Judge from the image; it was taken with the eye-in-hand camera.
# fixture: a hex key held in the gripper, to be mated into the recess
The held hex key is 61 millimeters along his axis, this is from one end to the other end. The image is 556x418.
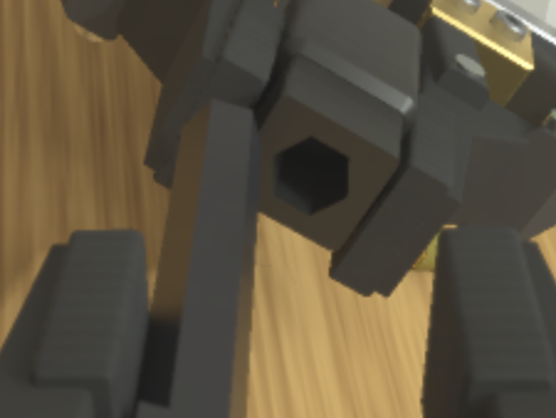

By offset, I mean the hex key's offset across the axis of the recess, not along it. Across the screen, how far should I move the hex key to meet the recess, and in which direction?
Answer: 11 mm to the right
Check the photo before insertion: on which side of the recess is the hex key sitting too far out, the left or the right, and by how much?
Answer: The left, 11 mm
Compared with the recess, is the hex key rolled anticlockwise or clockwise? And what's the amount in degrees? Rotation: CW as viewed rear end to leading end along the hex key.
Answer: Anticlockwise, 12°
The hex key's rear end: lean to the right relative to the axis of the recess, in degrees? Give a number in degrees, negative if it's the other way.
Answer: 6
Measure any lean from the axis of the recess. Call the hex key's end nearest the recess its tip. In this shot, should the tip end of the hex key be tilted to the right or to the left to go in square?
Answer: It should be tilted to the right.
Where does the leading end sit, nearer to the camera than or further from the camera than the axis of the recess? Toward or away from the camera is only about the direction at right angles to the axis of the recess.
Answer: Nearer
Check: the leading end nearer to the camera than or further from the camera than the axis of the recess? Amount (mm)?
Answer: Nearer, 3 mm
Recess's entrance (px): (310, 176)
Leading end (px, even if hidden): (222, 135)
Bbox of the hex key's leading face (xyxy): [189, 103, 255, 165]
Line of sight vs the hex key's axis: 25°
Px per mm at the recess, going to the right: 9.1
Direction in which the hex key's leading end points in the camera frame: [0.10, -0.64, 0.76]
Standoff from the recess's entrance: 1 mm
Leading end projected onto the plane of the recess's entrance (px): (224, 130)
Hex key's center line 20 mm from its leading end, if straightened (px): (191, 223)
